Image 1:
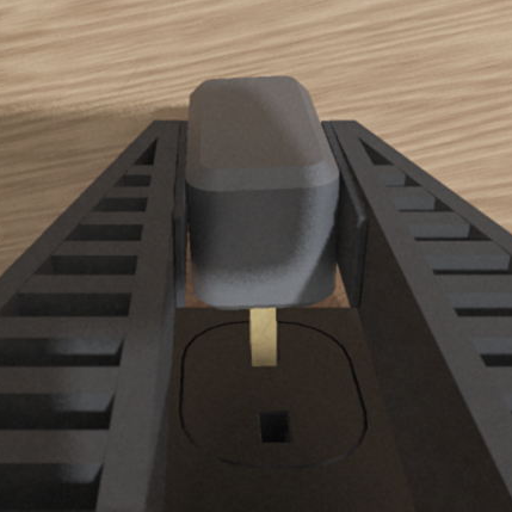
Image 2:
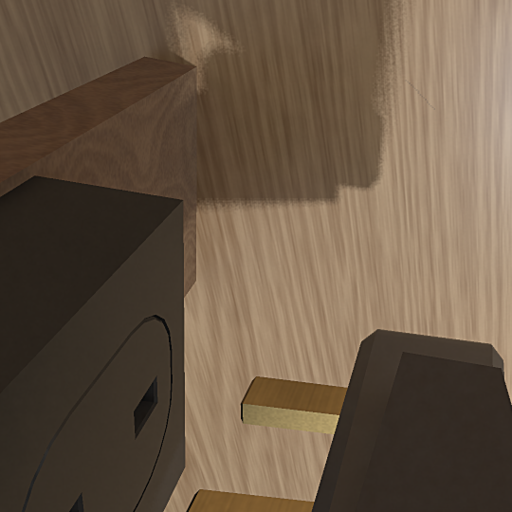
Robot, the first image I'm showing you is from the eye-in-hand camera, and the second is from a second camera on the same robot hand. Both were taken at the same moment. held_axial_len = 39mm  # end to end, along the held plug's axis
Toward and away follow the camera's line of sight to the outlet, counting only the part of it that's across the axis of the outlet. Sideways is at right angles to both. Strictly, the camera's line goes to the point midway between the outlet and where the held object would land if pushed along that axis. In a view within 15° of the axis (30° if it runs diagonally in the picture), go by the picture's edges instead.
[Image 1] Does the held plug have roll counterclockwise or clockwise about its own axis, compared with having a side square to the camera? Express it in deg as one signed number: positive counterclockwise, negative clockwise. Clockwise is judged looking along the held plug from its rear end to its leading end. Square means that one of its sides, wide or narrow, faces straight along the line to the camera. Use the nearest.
3
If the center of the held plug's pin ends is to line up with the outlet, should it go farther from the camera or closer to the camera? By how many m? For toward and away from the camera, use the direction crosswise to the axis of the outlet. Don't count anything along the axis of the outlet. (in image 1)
closer, 0.0017 m
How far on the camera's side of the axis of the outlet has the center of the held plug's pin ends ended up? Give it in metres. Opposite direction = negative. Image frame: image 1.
-0.0017
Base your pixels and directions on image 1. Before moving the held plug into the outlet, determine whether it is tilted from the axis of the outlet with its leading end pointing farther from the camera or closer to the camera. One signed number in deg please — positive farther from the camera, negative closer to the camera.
3
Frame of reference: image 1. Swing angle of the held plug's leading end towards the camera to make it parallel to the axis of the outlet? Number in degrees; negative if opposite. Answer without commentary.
3
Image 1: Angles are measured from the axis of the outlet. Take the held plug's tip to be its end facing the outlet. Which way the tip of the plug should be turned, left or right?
It should be turned to the left.
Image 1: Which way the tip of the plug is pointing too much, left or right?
It points too much to the right.
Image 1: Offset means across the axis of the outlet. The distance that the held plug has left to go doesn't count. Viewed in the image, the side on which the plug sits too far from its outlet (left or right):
Left
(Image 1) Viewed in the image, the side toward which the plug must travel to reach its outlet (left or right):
Right
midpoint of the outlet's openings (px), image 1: (269, 384)
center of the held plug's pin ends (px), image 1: (258, 316)
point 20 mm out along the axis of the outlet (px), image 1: (272, 292)
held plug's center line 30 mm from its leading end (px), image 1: (255, 167)
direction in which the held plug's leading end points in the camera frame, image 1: [0.05, 0.91, 0.41]
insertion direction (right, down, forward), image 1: [0.00, 0.93, 0.37]
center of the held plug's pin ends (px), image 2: (219, 452)
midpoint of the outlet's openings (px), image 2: (110, 463)
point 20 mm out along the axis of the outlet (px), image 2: (261, 480)
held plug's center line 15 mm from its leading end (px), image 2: (327, 465)
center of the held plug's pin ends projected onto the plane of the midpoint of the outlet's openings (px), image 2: (116, 441)
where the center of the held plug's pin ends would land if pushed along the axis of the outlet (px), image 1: (256, 378)
